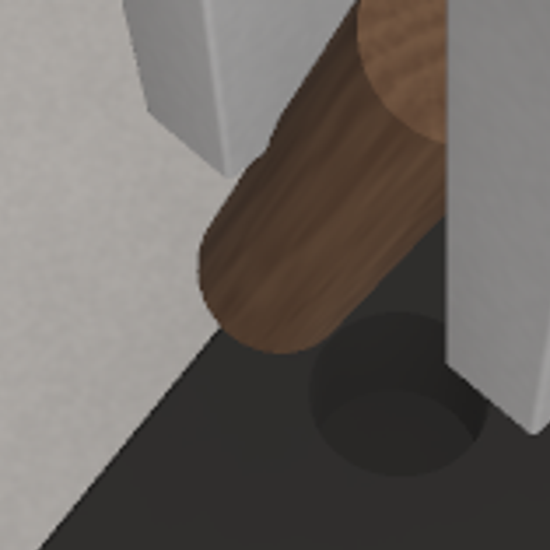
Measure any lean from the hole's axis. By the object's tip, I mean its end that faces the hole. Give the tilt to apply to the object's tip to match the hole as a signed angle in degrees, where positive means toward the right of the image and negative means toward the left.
+13°

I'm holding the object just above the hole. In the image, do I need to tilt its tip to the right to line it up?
Yes

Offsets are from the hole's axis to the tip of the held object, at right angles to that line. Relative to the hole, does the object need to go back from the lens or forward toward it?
Forward toward the lens, 2 mm.

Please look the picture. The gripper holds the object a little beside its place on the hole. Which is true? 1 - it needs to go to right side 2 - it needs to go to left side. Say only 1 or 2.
1

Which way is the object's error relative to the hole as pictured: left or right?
Left

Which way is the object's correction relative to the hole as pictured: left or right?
Right

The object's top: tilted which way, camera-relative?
Toward the camera.

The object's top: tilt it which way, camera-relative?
Away from the camera.

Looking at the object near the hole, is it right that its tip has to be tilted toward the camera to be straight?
Yes
